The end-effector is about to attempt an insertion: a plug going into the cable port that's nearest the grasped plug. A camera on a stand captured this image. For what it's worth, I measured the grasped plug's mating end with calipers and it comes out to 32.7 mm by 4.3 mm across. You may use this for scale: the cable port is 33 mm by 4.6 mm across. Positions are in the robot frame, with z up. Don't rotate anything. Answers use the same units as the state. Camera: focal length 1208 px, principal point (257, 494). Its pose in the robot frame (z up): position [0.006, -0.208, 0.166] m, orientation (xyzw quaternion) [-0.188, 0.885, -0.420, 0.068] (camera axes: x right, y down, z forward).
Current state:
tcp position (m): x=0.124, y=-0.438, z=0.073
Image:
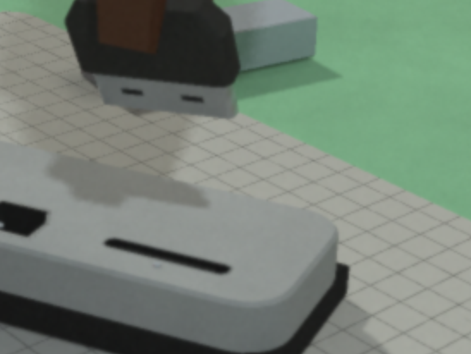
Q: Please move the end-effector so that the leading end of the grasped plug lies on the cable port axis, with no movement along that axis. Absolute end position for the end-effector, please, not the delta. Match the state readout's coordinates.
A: x=0.123, y=-0.432, z=0.073
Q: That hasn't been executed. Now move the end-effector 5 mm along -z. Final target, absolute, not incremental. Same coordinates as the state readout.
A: x=0.124, y=-0.438, z=0.068
